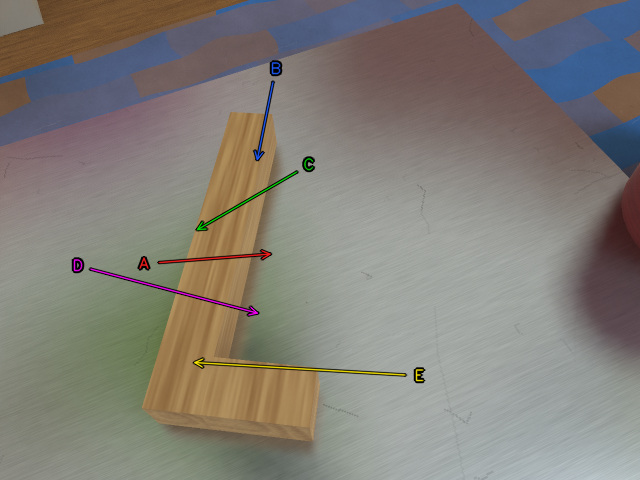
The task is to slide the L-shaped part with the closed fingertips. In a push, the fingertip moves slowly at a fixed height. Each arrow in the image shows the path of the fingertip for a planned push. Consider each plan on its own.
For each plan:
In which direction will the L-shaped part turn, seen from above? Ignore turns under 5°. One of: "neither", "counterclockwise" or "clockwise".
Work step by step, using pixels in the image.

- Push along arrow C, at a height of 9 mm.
Center of mass: [230, 276]
Path: [296, 171] to [197, 229]
Looking along the push, its line passes 33 mm right of the center of mass.
Pushing on the right turns it counterclockwise.
Answer: counterclockwise

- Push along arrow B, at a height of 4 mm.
Center of mass: [230, 276]
Path: [272, 82] to [257, 159]
The line of the push goes through the center of mass.
That leaves almost no lever to turn it.
Answer: neither
